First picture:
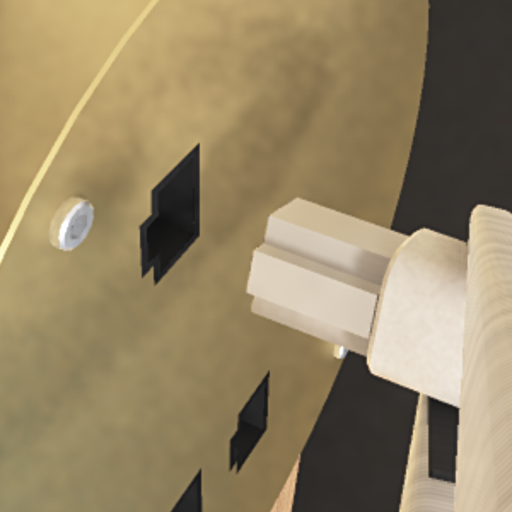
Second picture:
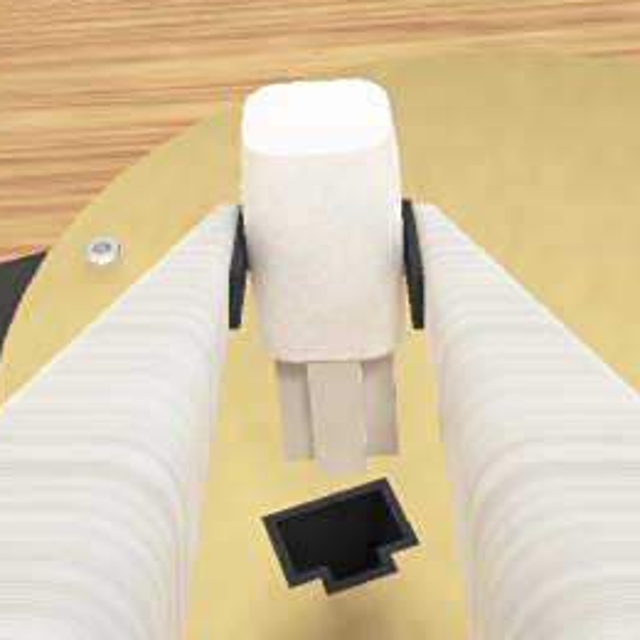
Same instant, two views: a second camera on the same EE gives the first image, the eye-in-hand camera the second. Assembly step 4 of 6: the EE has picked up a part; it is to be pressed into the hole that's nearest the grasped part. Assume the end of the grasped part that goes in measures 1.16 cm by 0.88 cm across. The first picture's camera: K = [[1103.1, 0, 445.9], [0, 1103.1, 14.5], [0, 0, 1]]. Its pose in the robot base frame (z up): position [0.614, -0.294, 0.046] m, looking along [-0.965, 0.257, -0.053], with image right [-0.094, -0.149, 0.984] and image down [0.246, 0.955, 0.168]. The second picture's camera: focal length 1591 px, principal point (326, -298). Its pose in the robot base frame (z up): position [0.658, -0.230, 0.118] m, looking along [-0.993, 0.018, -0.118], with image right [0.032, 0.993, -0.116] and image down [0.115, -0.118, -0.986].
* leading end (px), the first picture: (272, 253)
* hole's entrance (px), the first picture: (176, 214)
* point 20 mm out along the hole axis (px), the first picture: (333, 276)
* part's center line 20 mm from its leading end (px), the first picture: (437, 313)
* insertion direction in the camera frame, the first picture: [-0.92, -0.29, 0.26]
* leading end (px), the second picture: (341, 433)
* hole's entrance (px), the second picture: (339, 530)
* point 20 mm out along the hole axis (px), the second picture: (334, 379)
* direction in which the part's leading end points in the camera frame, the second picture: [0.07, 0.93, 0.37]
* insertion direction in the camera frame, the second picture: [0.03, 0.94, 0.35]
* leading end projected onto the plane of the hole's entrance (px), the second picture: (344, 523)
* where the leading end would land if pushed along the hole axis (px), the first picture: (179, 216)

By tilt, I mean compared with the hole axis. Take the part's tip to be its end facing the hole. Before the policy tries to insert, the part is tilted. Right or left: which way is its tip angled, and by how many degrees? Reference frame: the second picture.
Right, 2.0 degrees

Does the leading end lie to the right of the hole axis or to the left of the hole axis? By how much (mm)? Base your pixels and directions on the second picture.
right, 0.6 mm

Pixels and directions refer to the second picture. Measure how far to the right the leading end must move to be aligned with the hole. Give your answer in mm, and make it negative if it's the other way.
-0.6

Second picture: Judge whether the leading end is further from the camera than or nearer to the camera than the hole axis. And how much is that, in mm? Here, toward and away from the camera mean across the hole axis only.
further, 0.9 mm

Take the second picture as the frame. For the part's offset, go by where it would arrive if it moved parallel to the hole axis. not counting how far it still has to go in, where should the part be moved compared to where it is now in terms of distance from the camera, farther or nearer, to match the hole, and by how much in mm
nearer, 0.9 mm

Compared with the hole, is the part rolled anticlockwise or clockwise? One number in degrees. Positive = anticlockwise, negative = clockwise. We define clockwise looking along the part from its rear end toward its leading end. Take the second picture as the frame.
-20.1

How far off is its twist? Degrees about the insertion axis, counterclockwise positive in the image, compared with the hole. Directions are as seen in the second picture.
-20.1

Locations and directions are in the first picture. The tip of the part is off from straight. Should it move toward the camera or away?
toward

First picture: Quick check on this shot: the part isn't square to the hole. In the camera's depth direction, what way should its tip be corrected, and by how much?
Toward the camera, 2.0°
